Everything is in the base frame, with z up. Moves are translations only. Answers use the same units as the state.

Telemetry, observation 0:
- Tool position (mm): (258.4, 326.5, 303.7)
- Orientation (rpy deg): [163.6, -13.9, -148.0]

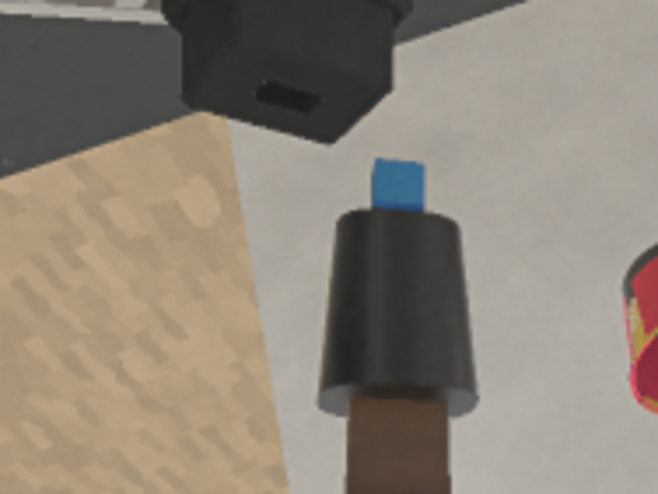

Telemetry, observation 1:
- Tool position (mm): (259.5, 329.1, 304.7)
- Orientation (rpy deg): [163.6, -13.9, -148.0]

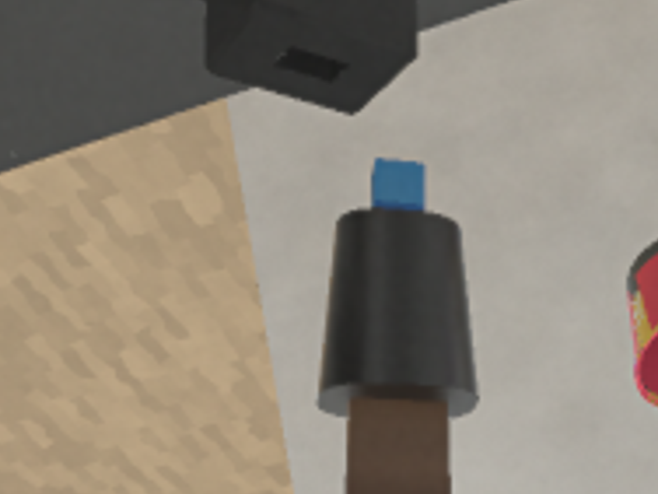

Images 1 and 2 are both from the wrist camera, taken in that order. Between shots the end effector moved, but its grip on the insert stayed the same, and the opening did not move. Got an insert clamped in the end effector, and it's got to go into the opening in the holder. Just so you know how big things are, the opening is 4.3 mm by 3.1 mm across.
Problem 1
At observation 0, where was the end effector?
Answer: (258.4, 326.5, 303.7)
